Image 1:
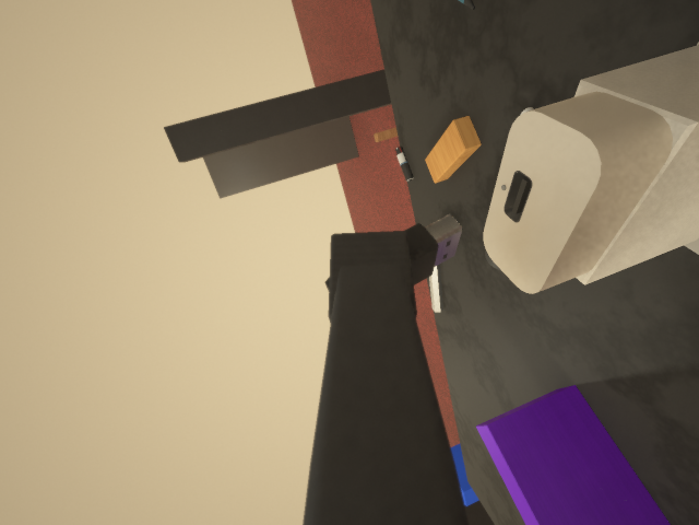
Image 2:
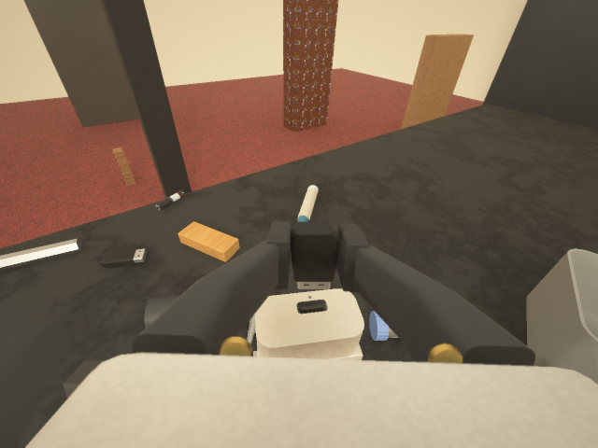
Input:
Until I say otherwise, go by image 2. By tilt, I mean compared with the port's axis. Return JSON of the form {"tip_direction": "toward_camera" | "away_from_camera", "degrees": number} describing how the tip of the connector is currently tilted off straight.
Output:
{"tip_direction": "away_from_camera", "degrees": 8}

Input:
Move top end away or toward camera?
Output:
away

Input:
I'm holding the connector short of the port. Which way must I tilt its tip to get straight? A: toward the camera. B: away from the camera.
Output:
A

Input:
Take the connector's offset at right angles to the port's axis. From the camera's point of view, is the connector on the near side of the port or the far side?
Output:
The near side.

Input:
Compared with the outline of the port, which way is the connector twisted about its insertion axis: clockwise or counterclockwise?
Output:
It's twisted clockwise.

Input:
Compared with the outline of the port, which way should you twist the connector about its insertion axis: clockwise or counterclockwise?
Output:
Twist it counterclockwise.

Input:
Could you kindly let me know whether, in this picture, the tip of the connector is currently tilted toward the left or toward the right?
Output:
The tip is tilted toward the right.

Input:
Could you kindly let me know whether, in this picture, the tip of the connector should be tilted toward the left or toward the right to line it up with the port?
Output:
The tip should be tilted toward the left.
